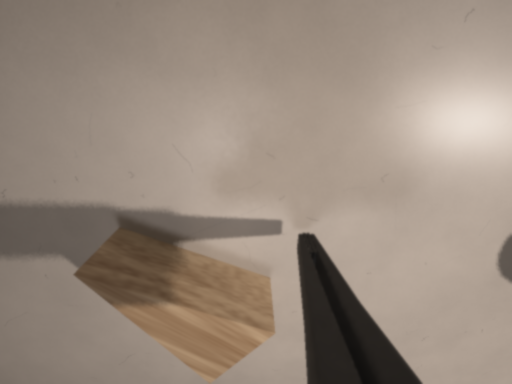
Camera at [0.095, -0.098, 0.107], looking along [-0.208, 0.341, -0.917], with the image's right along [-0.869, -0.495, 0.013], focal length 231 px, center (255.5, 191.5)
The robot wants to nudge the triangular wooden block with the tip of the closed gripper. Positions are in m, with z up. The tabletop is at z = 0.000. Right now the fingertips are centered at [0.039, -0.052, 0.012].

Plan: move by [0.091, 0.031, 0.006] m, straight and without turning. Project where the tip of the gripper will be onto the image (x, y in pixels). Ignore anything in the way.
[93, 213]

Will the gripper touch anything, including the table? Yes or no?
No

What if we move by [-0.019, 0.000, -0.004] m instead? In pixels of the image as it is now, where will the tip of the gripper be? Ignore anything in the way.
[333, 249]

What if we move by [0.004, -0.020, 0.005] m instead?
[325, 210]

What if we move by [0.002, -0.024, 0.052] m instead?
[397, 288]

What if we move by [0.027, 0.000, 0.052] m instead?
[261, 314]

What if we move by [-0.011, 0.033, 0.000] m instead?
[287, 291]

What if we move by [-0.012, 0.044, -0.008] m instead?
[277, 293]
